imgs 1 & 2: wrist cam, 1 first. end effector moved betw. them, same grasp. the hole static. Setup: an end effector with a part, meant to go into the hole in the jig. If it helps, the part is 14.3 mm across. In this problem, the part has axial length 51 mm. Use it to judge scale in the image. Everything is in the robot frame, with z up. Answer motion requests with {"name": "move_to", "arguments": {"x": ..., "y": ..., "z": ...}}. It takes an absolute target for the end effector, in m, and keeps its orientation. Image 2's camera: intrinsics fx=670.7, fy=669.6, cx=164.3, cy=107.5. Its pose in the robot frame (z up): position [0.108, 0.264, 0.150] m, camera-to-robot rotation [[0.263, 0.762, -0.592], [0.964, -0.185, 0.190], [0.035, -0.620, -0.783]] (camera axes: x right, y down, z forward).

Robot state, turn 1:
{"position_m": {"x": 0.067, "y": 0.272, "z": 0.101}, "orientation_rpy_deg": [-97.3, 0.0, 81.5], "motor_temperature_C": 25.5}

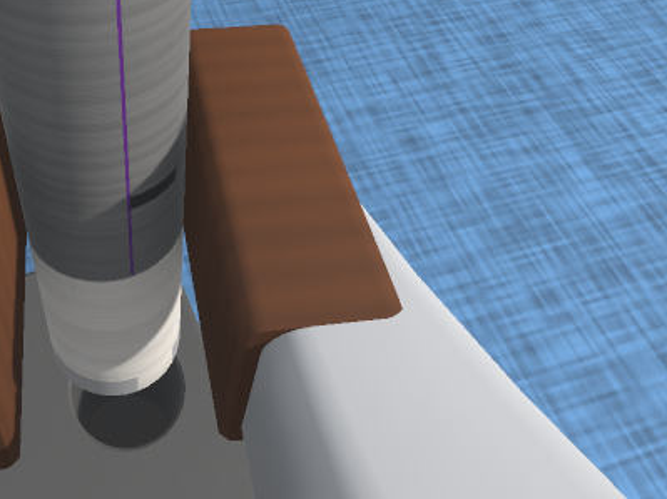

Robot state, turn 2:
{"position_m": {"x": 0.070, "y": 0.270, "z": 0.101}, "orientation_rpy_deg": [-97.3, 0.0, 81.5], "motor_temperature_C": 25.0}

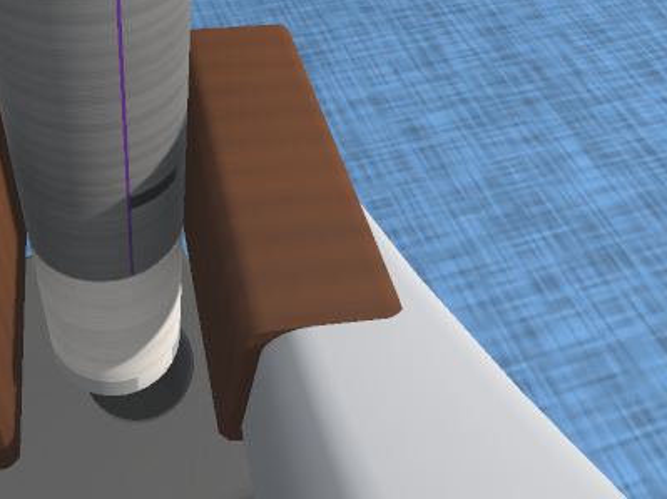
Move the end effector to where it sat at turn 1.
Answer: {"name": "move_to", "arguments": {"x": 0.067, "y": 0.272, "z": 0.101}}

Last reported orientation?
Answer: [-97.3, 0.0, 81.5]

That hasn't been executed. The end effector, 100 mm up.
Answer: {"name": "move_to", "arguments": {"x": 0.070, "y": 0.270, "z": 0.201}}
